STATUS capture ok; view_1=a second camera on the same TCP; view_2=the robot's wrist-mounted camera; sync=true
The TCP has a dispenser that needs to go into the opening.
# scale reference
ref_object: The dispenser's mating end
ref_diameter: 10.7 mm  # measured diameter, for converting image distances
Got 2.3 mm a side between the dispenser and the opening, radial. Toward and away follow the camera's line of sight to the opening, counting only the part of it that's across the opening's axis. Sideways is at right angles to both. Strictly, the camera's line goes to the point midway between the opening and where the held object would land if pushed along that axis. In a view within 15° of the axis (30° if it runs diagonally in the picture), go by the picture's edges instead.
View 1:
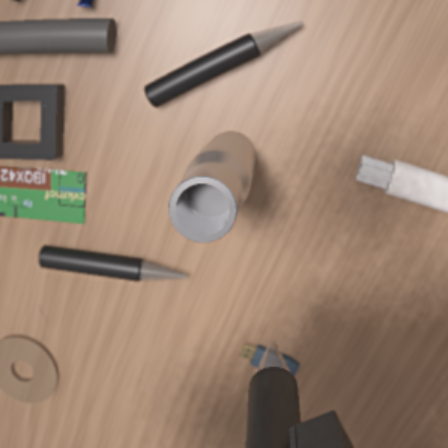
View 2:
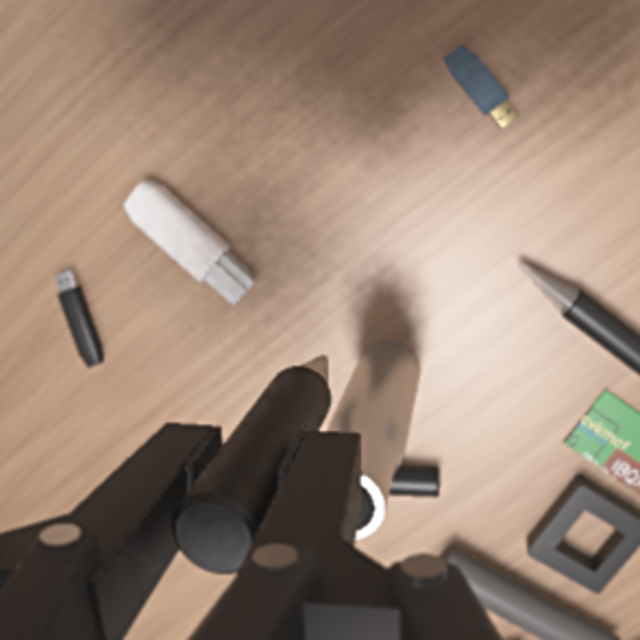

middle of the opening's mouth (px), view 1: (202, 210)
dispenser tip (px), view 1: (272, 344)
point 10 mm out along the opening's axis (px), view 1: (197, 219)
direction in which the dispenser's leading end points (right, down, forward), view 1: [-0.01, -0.40, 0.92]
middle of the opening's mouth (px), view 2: (345, 506)
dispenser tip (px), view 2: (323, 359)
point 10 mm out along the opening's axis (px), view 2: (338, 525)
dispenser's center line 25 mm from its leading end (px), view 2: (298, 399)
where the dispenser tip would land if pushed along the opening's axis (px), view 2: (332, 344)
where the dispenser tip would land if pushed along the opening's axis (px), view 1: (272, 326)

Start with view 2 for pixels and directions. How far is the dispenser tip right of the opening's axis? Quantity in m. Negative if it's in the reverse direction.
-0.017

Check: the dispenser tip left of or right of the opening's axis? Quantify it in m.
0.017 m left

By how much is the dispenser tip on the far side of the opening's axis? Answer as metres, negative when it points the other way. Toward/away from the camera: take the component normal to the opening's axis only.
-0.037

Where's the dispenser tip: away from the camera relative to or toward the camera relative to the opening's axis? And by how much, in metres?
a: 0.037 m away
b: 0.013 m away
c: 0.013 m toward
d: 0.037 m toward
d

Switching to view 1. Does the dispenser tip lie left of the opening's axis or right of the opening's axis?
right

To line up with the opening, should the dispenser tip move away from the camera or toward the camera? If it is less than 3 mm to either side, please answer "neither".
toward

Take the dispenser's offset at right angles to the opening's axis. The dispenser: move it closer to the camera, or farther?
Closer
